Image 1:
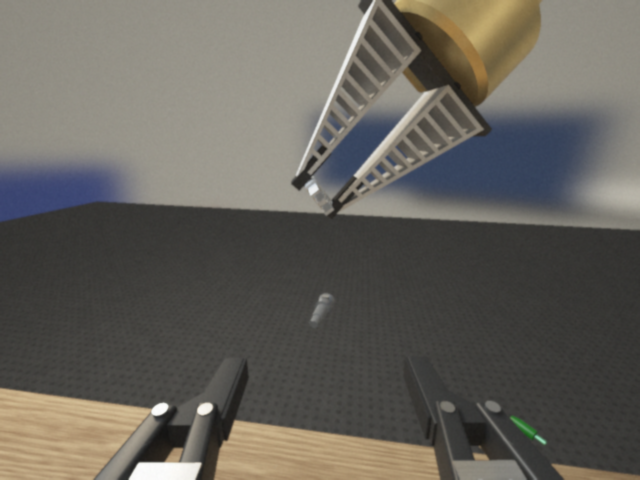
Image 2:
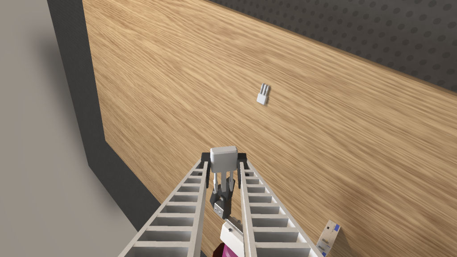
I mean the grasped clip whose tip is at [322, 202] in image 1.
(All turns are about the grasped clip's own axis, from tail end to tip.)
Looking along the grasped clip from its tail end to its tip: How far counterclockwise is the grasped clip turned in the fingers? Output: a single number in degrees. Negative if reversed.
11

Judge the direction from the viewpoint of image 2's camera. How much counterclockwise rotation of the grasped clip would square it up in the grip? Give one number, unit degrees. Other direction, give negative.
-11

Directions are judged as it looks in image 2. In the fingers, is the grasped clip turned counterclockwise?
Yes

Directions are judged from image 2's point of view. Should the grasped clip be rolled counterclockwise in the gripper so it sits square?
No

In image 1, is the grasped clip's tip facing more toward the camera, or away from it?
Toward
